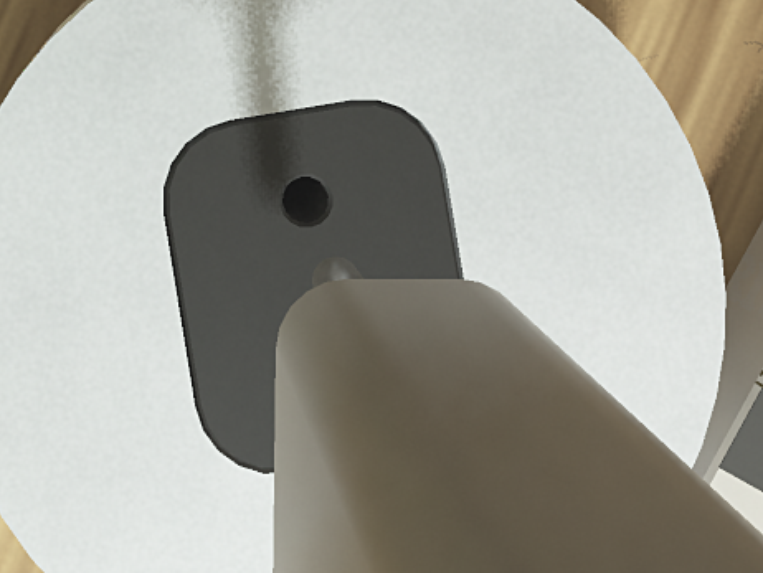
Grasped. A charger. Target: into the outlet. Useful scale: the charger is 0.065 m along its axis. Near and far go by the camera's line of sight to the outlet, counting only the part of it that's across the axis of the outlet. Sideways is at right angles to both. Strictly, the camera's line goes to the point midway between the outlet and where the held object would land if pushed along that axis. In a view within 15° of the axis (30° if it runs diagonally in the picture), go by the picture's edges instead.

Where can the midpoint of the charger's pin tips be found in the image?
[332, 378]
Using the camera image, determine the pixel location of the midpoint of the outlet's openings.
[320, 286]
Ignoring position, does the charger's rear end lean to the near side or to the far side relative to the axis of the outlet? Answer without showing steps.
far side
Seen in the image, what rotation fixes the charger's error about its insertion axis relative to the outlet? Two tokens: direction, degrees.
anticlockwise 9.8
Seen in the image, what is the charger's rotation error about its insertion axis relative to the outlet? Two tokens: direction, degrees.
clockwise 9.8
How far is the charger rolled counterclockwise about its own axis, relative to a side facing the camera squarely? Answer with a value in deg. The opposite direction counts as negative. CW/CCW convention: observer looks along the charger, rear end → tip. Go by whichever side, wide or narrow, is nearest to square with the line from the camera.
-27.7
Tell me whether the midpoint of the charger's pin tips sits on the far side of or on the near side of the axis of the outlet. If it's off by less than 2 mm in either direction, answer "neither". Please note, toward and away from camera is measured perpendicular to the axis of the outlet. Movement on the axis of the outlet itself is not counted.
neither
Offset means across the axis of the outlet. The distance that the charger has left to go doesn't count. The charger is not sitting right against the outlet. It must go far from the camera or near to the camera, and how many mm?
Near to the camera, by 1.5 mm.
